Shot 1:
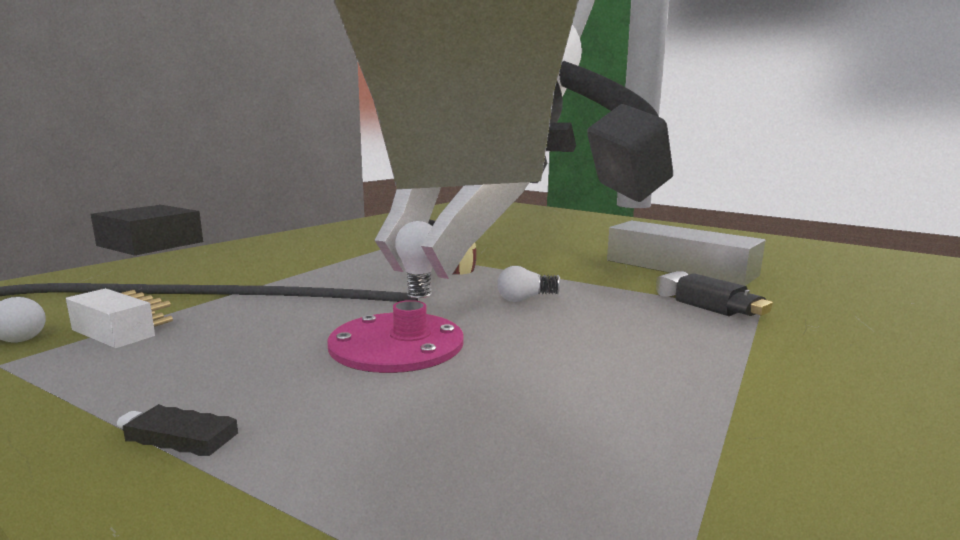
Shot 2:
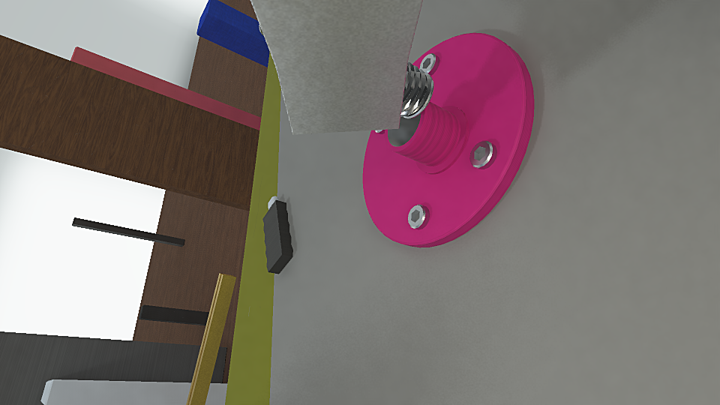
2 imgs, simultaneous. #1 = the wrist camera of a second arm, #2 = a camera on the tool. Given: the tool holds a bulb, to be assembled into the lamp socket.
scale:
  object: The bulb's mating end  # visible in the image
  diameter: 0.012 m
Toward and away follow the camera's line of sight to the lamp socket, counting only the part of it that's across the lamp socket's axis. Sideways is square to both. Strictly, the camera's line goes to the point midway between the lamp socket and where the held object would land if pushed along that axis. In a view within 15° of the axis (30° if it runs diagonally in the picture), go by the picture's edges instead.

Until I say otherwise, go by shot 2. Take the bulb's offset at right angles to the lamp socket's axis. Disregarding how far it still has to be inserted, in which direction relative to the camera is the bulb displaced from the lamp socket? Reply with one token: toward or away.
toward

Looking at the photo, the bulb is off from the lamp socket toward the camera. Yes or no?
Yes

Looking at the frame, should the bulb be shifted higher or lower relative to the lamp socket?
Lower
